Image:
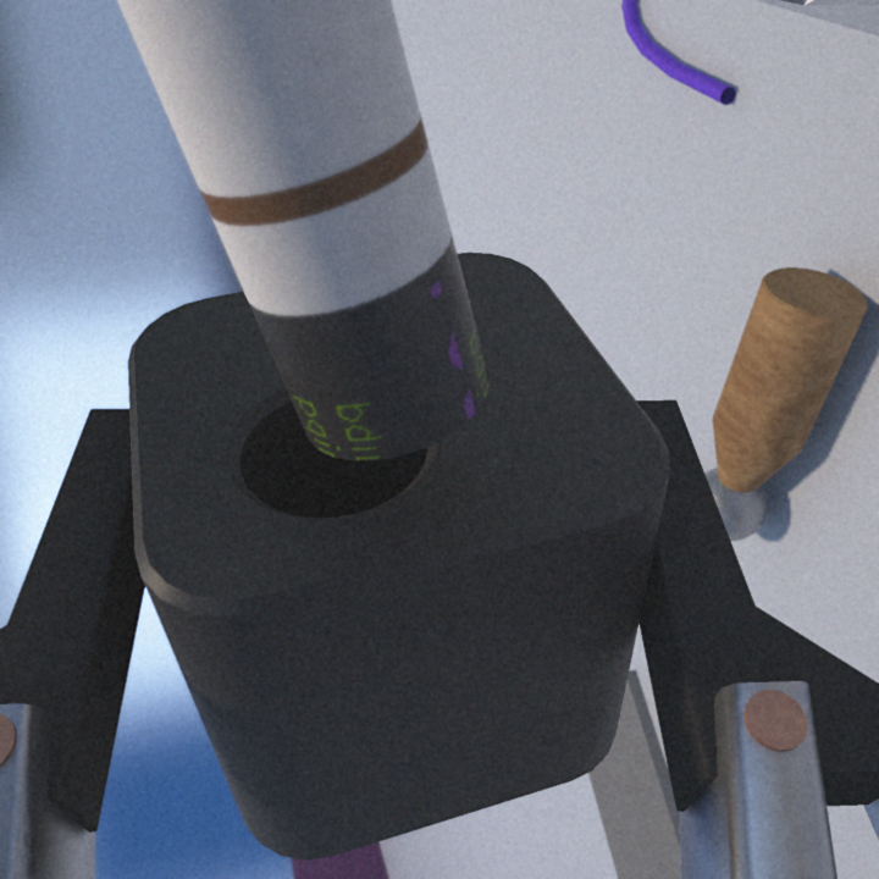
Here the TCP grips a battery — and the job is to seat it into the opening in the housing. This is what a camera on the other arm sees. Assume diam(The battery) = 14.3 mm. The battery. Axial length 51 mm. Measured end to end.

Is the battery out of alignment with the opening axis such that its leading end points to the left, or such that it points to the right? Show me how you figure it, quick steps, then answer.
Leading end at (397, 402)
20 mm back along its center line: (307, 141)
If it were straight, that would be at (374, 141)
The difference has a component of 67.0 px to the left
At about 16.64 px/mm, that's 67.0 / 16.64 = 4.0 mm
Its tail end leans asin(4.0 / 20) = 12° that way, so its leading end points to the right
Answer: right
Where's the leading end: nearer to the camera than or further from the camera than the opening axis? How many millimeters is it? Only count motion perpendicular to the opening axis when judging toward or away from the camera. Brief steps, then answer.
Leading end at (397, 402), opening at (332, 440)
Gap along the axis ≈ 6.4 mm
Pushed straight in, it lands at (402, 464)
Its miss has a component of 32.5 px nearer to the camera
Scale that way ≈ 8.24 px/mm
Offset = 32.5 / 8.24 = 3.9 mm
Answer: 3.9 mm nearer
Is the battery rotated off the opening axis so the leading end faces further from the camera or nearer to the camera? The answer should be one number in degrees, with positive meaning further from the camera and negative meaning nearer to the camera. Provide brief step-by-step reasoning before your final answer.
If it were straight, the battery would be seen about 51° from end-on
It's seen about 58° from end-on
Its tail end leans 58 - 51 = 7° further from the camera, so its leading end points nearer to the camera
Answer: -7
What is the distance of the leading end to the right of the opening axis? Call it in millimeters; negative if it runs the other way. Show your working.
Leading end at (397, 402), opening at (332, 440)
Gap along the axis ≈ 6.4 mm
Pushed straight in, it lands at (402, 464)
Its miss has a component of 66.3 px to the right
Scale that way ≈ 12.32 px/mm
Offset = 66.3 / 12.32 = 5.4 mm
Answer: 5.4
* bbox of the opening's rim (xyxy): [237, 382, 426, 508]
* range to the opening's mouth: 7.1 cm
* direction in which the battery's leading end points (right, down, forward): [0.25, 0.78, 0.58]
